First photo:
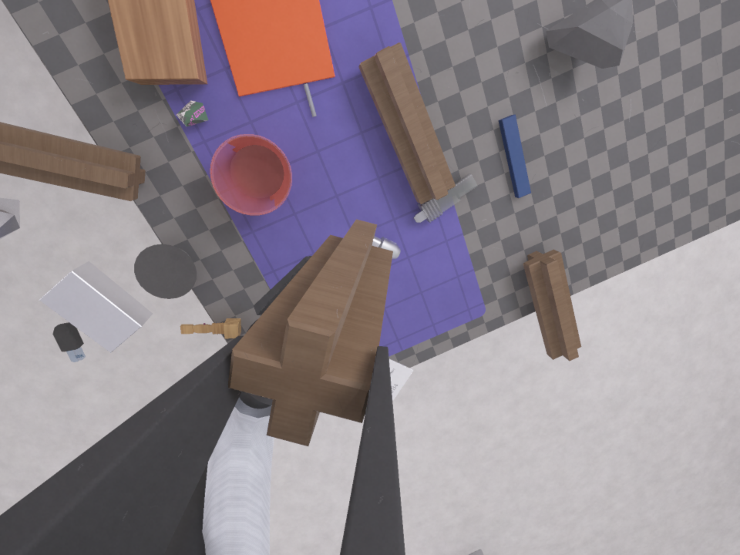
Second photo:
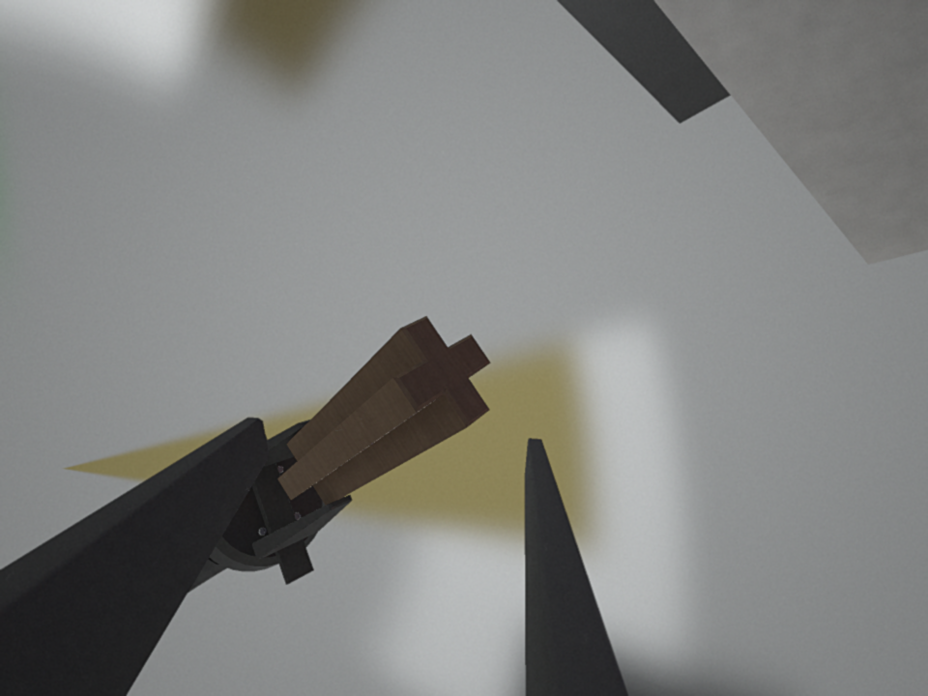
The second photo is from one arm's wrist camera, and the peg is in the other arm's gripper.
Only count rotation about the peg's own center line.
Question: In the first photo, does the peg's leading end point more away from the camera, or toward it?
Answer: away
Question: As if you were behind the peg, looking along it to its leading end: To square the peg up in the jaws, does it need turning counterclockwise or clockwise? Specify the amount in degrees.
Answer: counterclockwise, 12°
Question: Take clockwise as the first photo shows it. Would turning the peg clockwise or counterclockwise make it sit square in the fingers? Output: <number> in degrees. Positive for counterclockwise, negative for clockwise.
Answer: 12
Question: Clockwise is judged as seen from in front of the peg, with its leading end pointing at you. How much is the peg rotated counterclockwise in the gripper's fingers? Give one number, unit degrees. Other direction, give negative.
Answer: 12
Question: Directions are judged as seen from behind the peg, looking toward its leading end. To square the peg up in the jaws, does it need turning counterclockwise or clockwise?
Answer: counterclockwise
